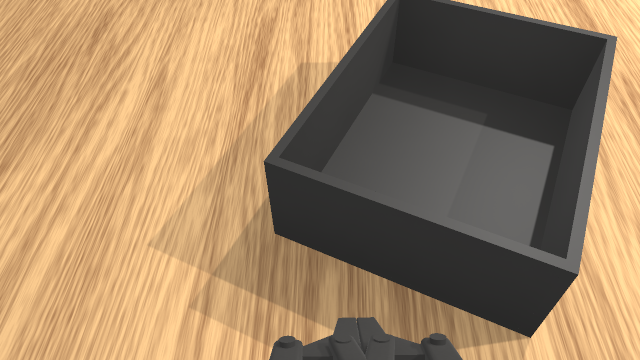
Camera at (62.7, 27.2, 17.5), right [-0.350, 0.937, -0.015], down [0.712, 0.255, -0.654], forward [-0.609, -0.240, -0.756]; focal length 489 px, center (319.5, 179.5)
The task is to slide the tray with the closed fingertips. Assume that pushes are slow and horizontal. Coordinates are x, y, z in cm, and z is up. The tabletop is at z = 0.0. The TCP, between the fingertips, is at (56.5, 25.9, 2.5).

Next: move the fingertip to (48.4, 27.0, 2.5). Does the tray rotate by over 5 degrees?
No.
